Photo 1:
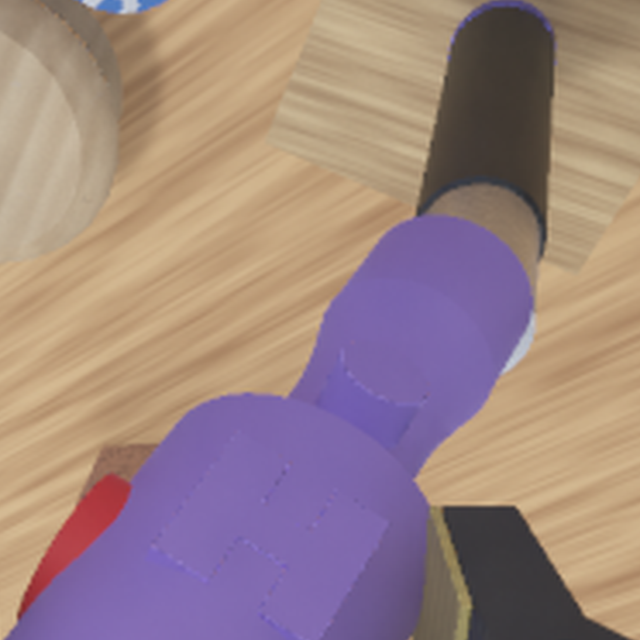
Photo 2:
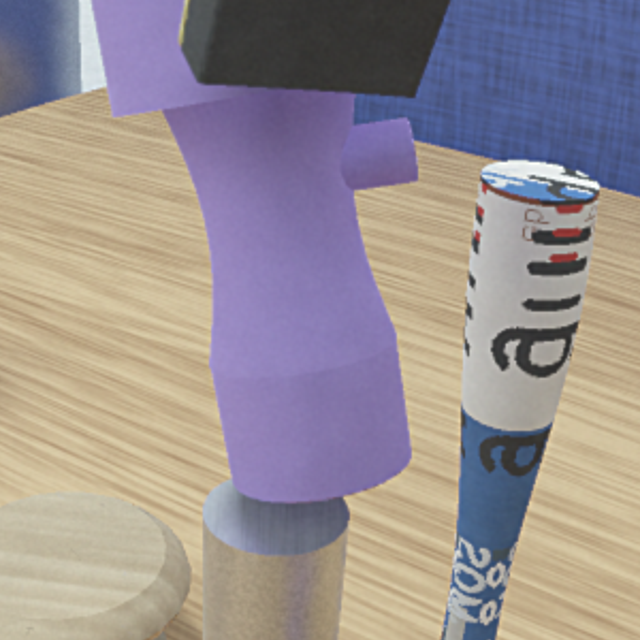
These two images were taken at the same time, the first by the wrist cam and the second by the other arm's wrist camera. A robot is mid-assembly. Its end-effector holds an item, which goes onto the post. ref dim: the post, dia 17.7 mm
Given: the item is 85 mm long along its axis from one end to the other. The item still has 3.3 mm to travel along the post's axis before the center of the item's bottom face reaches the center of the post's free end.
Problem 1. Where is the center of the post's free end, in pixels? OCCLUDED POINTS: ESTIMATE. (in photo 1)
[466, 325]
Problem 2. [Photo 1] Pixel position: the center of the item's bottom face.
[448, 290]
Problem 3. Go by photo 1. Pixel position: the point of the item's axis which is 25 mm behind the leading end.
[372, 405]
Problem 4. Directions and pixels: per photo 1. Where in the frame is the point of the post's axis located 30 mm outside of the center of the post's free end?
[449, 454]
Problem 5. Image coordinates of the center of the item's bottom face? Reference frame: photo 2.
[322, 467]
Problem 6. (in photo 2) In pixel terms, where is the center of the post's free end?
[276, 511]
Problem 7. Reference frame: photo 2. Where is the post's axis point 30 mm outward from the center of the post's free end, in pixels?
[286, 281]
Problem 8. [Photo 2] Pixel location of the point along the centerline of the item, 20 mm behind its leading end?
[296, 309]
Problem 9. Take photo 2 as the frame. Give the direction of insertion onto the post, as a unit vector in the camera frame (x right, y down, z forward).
[-0.01, 0.86, 0.52]
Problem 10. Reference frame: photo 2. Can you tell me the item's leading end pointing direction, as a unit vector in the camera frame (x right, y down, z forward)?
[0.18, 0.94, 0.30]
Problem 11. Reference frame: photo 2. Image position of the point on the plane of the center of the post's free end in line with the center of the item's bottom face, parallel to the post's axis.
[320, 489]
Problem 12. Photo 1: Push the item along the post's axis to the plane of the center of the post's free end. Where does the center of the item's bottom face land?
[450, 278]
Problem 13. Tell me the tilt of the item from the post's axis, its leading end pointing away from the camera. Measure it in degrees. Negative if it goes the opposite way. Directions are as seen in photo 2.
-12
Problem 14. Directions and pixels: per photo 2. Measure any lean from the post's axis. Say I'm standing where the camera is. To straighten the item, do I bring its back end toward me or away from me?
Toward
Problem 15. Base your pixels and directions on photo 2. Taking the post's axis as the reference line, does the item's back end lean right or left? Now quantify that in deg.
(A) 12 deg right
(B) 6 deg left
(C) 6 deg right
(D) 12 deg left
D
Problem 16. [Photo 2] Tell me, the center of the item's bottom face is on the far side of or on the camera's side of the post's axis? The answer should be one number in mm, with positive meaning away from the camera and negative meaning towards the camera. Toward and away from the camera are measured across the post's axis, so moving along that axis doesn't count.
5.1
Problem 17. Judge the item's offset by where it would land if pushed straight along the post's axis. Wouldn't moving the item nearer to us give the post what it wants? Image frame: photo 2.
Yes
